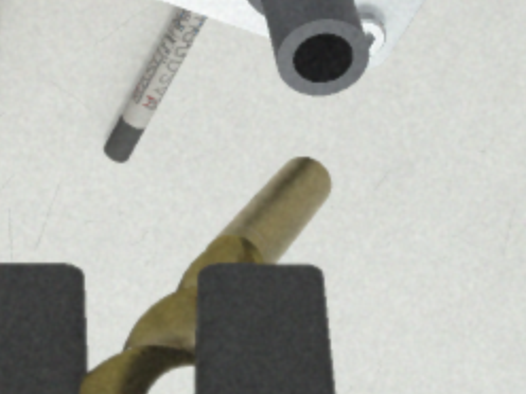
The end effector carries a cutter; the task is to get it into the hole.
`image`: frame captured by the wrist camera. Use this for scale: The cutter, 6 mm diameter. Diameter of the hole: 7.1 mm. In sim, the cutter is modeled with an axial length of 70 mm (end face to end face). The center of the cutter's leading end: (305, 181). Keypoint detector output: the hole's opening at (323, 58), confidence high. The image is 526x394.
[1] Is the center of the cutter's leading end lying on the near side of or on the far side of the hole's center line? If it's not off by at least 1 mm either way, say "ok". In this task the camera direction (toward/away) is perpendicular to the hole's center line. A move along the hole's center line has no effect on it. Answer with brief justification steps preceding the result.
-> Leading end at (305, 181), hole at (323, 58)
Gap along the axis ≈ 18.0 mm
Pushed straight in, it lands at (282, 85)
Its miss has a component of 16.8 px to the far side
Scale that way ≈ 6.89 px/mm
Offset = 16.8 / 6.89 = 2.4 mm
=> Far side
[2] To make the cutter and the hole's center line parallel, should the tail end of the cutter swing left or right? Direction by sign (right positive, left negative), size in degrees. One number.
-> 15
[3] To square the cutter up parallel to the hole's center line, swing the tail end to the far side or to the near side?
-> Far side
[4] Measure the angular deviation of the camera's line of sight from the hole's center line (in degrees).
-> 36°
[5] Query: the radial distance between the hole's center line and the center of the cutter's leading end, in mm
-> 5.9 mm
